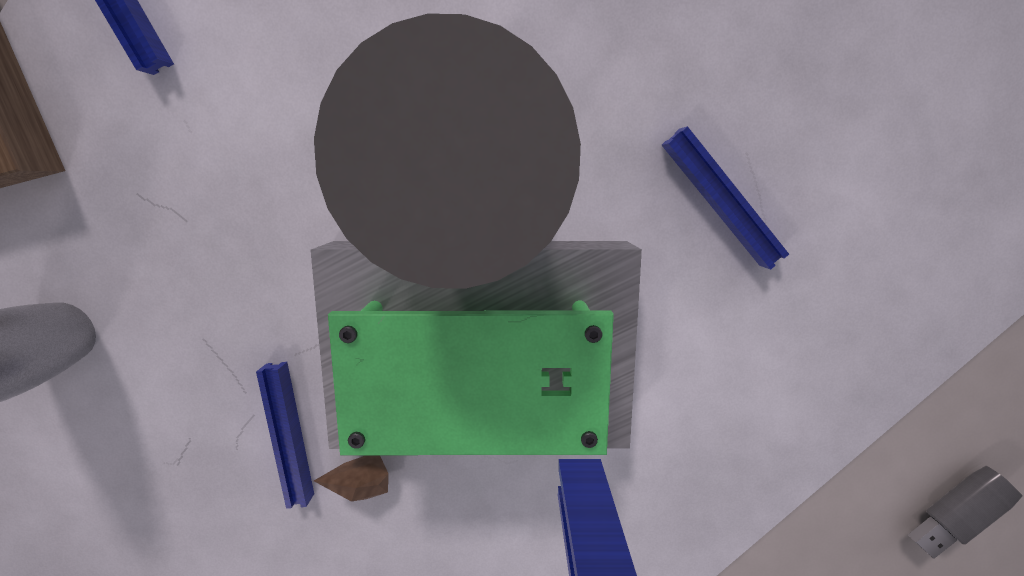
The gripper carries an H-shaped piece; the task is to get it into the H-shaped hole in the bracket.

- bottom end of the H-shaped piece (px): [579, 477]
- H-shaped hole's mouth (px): [556, 381]
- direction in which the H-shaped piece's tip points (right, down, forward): [0.00, -0.23, 0.97]
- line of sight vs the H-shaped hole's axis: 24.4°
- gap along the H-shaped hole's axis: 4.49 cm
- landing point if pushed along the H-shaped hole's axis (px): [557, 381]
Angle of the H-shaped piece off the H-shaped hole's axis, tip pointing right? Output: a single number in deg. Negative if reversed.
0.3
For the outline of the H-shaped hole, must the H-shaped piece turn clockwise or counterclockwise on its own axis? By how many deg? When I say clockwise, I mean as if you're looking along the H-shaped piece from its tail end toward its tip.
0.0°
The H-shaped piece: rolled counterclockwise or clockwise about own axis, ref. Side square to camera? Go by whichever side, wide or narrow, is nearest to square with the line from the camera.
clockwise
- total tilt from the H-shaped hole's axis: 0.3°
